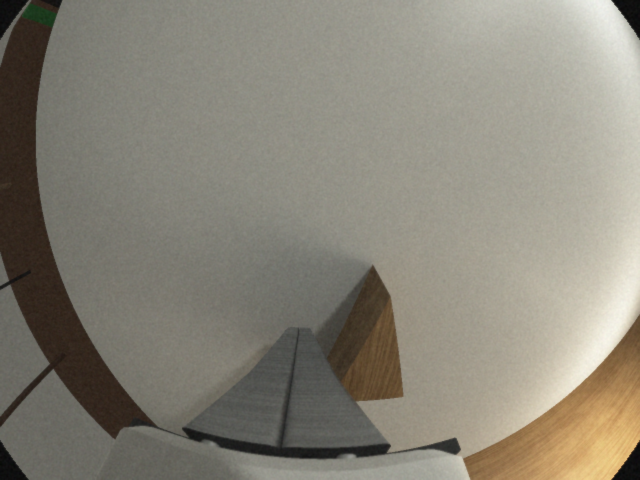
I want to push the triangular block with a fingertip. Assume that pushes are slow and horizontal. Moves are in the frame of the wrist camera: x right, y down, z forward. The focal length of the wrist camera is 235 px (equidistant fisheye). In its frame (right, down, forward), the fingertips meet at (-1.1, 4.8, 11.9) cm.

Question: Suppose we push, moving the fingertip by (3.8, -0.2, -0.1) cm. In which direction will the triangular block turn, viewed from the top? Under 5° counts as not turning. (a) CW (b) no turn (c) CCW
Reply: a

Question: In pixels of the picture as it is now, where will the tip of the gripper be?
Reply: (369, 325)

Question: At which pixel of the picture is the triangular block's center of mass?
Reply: (368, 352)

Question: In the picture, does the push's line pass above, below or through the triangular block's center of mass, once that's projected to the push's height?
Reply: Above it
